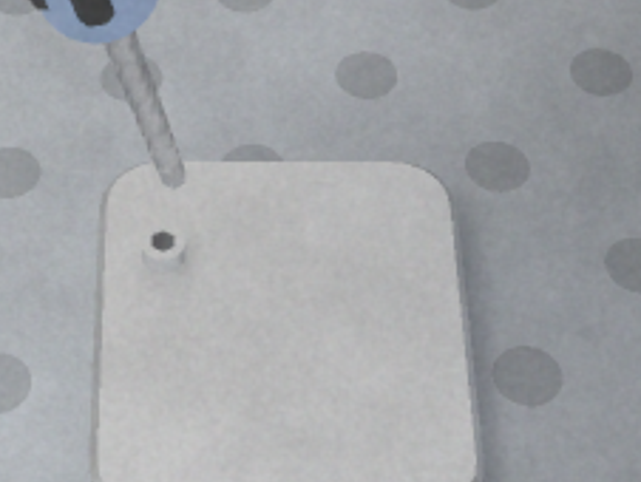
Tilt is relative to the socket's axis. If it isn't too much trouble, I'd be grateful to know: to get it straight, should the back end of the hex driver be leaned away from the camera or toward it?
Away
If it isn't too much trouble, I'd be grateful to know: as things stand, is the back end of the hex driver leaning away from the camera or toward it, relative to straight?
Toward
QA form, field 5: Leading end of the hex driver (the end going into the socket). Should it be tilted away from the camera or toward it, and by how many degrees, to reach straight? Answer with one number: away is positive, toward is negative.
-22°
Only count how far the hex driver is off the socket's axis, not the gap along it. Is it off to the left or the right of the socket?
right
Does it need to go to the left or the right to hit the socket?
left
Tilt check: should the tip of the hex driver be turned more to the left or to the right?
left
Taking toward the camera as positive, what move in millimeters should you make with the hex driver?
-1.0 mm
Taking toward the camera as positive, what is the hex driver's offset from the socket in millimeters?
1.0 mm
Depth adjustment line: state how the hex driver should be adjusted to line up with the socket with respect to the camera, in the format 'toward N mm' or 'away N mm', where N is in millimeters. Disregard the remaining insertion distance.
away 1.0 mm
